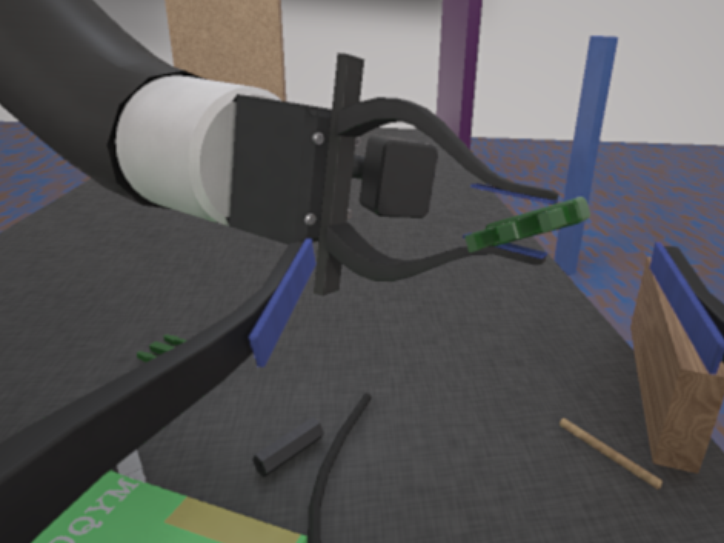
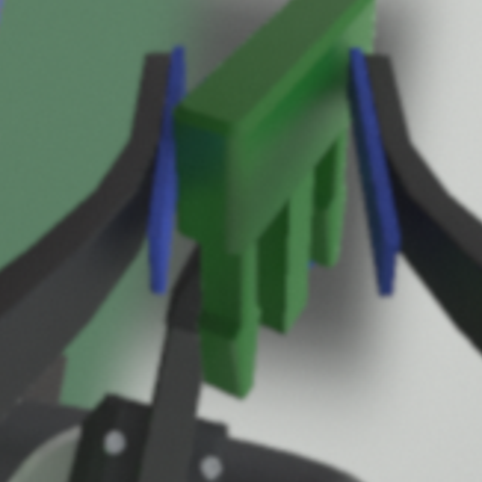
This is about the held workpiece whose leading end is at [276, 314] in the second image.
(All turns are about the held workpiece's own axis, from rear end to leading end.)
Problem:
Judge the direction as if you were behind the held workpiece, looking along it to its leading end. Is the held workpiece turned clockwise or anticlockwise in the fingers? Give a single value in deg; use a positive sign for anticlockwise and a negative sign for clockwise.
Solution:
-28

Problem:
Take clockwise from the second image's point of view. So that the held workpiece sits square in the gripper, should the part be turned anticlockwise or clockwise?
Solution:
anticlockwise

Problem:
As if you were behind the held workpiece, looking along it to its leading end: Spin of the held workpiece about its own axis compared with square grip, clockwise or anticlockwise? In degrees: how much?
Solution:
28° clockwise
